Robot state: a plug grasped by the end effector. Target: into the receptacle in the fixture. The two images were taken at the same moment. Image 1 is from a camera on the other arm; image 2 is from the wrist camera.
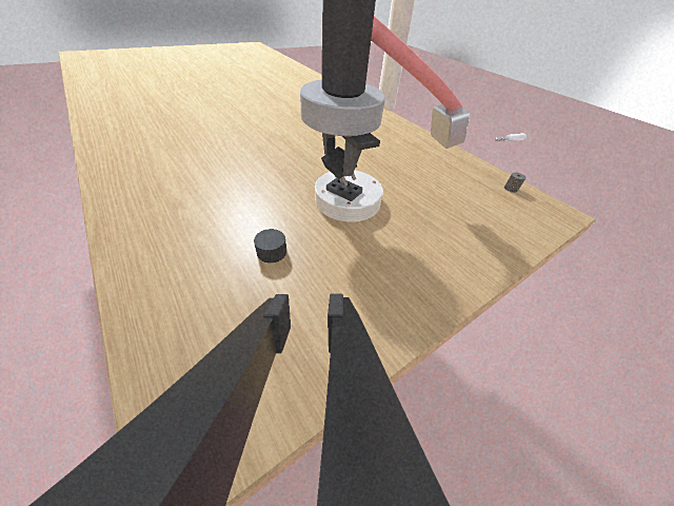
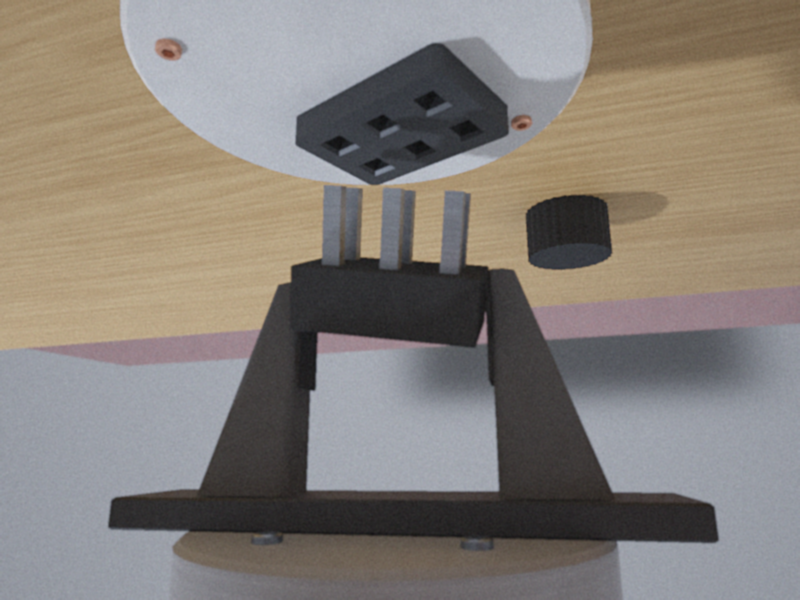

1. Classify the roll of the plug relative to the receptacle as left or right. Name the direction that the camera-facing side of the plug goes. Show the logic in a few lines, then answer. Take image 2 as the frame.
Across its leading end, its midline runs from (336, 186) to (467, 192)
Matched to the receptacle, that would run from (352, 187) to (456, 191)
So it's rolled about 27° right
Answer: Right
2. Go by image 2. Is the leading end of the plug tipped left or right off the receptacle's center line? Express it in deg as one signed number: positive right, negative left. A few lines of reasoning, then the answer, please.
Leading end at (400, 189)
20 mm back along its center line: (396, 285)
If it were straight, that would be at (400, 282)
The difference has a component of 5.1 px left
At about 4.9 px/mm, that's 5.1 / 4.9 = 1.0 mm
Its back end leans asin(1.0 / 20) = 3° that way, so its leading end points right
Answer: 3
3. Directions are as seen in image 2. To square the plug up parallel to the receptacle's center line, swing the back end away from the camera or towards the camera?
Towards
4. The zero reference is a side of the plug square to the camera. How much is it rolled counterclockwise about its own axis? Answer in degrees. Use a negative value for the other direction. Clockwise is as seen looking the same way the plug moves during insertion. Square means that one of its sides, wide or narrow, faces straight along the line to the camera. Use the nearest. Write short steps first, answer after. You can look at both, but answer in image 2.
Across its leading end, its midline runs from (336, 186) to (467, 192)
Square to the camera, that would run from (333, 185) to (467, 192)
So it's rolled about 12° counterclockwise
Answer: 12
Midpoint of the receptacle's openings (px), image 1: (344, 186)
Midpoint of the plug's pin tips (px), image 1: (345, 178)
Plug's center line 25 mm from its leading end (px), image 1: (337, 160)
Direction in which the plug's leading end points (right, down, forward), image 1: [0.35, 0.57, 0.74]
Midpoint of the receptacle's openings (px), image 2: (400, 138)
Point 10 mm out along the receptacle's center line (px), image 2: (400, 182)
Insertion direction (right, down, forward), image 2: [-0.01, -0.97, 0.25]
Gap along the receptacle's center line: 11.6 mm
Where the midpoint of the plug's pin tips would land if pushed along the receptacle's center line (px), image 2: (400, 138)
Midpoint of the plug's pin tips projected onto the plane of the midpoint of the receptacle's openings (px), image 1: (344, 186)
